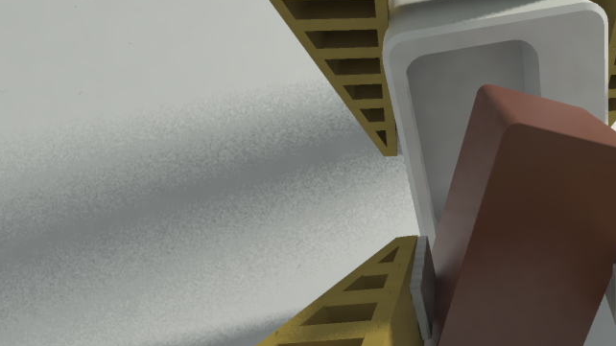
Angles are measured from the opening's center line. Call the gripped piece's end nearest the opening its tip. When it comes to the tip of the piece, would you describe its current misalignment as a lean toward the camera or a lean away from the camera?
Away

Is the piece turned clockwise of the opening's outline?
Yes.

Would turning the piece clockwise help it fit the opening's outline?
No.

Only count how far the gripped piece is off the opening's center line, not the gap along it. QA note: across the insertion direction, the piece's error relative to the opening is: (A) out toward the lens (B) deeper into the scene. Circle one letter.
B

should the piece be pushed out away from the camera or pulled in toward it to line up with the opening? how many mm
pulled in toward the camera, 2 mm

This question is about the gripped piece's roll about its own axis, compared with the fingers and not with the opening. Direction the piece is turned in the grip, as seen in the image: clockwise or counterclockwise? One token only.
clockwise

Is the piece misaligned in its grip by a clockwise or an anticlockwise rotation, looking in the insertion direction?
Clockwise
